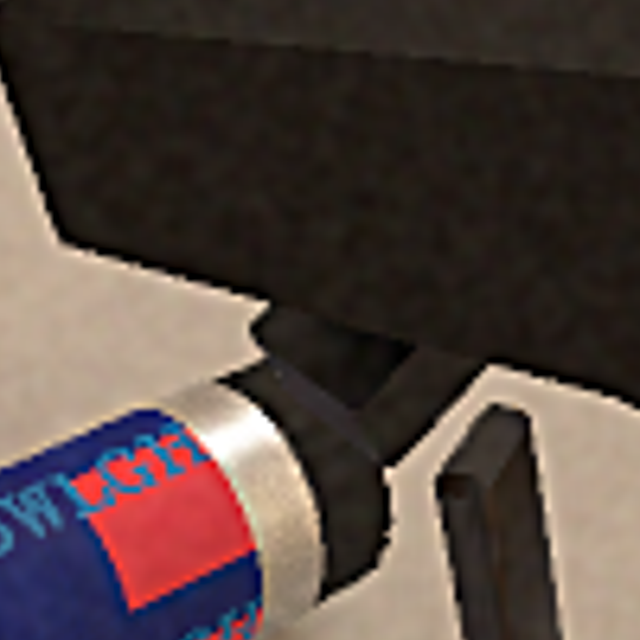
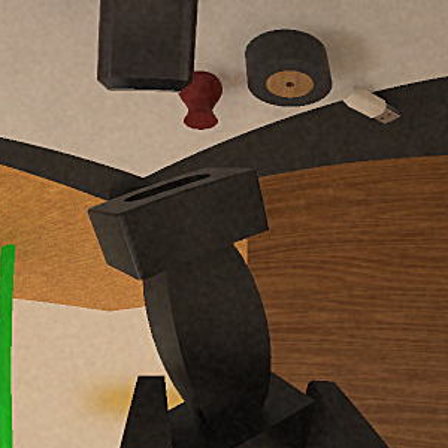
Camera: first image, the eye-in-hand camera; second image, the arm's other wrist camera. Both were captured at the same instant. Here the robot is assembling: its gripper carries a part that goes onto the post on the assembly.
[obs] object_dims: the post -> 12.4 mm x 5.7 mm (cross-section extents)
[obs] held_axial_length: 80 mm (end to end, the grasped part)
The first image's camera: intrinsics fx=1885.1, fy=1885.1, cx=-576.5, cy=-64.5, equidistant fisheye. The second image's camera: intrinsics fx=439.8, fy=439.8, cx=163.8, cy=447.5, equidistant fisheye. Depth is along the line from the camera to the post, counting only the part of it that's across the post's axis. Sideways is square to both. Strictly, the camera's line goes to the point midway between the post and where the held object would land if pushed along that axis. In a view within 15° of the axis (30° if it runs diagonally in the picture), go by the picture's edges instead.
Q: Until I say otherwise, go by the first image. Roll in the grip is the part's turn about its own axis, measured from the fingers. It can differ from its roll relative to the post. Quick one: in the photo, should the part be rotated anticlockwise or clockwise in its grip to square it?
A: It should be rotated anticlockwise in its grip.
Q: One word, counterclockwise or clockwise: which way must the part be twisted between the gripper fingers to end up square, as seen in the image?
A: counterclockwise
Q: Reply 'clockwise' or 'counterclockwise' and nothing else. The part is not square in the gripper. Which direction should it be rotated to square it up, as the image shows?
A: counterclockwise
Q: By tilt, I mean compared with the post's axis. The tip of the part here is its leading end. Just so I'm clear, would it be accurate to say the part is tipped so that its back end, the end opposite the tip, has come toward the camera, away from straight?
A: Yes
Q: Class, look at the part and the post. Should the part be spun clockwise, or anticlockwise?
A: anticlockwise
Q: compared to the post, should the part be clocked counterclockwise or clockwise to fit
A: counterclockwise
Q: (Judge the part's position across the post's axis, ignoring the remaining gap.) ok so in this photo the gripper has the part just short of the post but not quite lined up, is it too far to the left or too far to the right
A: too far to the left
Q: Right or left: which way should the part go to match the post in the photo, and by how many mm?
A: Right, 3 mm
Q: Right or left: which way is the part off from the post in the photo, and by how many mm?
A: Left, 3 mm
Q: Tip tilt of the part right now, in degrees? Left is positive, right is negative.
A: -10°
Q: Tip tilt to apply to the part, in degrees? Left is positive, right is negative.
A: +10°
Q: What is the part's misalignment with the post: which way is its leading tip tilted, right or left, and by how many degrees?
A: Right, 10 degrees
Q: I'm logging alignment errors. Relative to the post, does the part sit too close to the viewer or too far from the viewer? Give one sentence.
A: It sits too close to the viewer.
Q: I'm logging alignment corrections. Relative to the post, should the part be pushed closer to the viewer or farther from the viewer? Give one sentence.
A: It should be pushed farther from the viewer.
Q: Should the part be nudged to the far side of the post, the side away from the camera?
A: Yes
